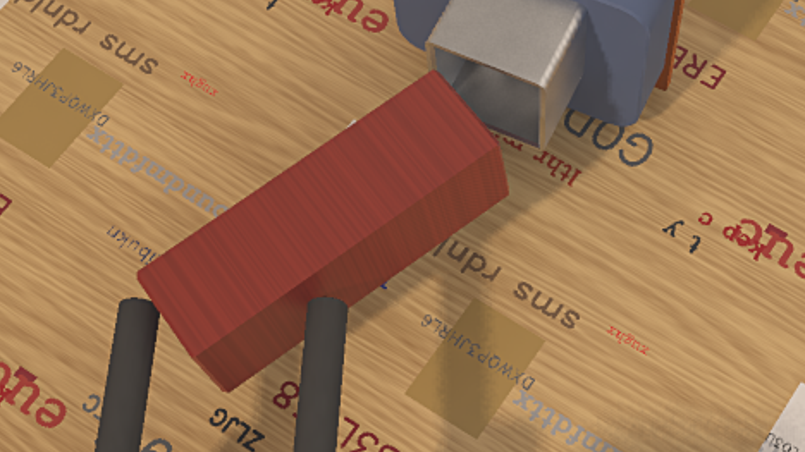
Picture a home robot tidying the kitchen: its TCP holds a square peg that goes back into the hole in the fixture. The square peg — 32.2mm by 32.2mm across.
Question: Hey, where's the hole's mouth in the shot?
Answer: [486, 98]
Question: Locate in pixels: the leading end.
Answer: [474, 131]
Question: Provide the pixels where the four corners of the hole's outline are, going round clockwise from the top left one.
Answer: [432, 47], [537, 88], [537, 146], [439, 107]
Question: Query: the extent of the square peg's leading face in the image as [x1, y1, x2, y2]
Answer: [439, 71, 509, 188]
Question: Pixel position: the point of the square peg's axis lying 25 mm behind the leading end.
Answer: [407, 178]
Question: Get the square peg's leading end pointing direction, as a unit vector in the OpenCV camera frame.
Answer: [0.80, -0.58, 0.15]
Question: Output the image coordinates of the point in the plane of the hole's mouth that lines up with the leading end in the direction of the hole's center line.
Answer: [496, 90]
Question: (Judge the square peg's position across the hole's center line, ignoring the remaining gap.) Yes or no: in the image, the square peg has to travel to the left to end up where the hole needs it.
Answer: Yes
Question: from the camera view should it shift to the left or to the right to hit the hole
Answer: to the left
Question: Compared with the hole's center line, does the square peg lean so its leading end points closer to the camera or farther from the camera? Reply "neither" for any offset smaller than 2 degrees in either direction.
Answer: Closer
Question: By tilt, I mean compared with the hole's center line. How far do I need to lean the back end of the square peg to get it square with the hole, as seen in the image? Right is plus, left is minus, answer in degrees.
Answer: 26°
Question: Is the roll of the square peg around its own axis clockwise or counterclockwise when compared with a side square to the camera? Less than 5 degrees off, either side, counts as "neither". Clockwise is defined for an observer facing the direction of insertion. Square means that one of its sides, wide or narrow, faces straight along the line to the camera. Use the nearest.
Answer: Counterclockwise
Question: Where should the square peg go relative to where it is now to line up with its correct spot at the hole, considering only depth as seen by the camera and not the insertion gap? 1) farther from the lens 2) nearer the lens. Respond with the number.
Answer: 1
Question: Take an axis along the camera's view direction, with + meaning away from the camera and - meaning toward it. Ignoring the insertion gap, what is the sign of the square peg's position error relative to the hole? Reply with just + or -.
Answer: -
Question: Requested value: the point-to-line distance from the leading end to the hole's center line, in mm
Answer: 7.9
